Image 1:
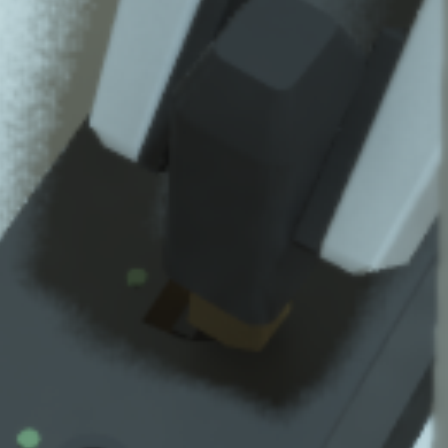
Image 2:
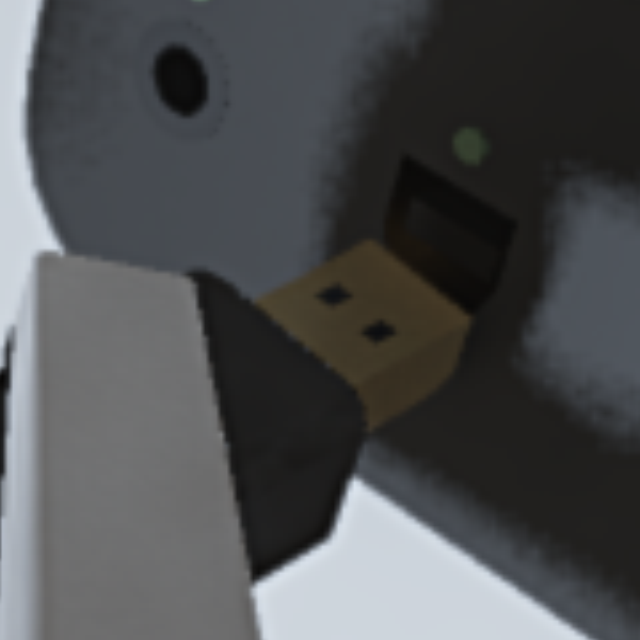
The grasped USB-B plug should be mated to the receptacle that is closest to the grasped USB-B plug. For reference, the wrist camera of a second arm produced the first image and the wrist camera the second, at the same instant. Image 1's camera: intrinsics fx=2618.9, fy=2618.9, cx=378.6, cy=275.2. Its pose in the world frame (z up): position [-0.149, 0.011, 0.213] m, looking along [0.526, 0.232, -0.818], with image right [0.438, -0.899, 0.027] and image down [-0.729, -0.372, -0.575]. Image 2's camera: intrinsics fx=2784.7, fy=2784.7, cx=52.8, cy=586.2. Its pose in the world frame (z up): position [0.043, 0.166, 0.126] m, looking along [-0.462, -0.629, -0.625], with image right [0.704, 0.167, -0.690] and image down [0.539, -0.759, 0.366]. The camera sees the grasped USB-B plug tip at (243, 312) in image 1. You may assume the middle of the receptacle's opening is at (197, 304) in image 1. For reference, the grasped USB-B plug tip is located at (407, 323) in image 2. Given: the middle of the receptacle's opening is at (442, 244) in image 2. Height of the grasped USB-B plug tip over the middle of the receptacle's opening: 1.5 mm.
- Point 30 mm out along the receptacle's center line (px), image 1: (187, 109)
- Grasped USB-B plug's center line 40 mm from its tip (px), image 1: (271, 75)
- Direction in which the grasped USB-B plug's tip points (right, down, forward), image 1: [-0.10, 0.50, 0.86]
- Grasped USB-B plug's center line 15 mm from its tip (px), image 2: (227, 424)
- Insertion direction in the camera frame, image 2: [0.69, -0.37, 0.62]
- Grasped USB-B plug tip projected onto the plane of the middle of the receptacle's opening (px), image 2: (424, 315)
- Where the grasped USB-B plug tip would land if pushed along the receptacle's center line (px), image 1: (243, 321)
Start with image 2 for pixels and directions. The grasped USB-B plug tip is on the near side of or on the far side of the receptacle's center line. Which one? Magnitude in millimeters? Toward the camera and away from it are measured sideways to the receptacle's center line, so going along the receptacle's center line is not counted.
Far side, 3.6 mm
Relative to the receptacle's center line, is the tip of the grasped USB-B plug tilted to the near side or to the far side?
Near side
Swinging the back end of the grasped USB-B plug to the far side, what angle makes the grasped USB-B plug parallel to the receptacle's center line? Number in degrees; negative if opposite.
-6
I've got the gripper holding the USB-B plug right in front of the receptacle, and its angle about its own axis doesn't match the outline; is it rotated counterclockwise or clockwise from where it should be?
It's rotated 5° clockwise from where it should be.
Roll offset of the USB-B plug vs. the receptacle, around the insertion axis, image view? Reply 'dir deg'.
cw 5
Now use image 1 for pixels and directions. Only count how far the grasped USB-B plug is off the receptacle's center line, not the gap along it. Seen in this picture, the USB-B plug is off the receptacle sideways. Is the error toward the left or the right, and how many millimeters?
Toward the right, 4.3 mm
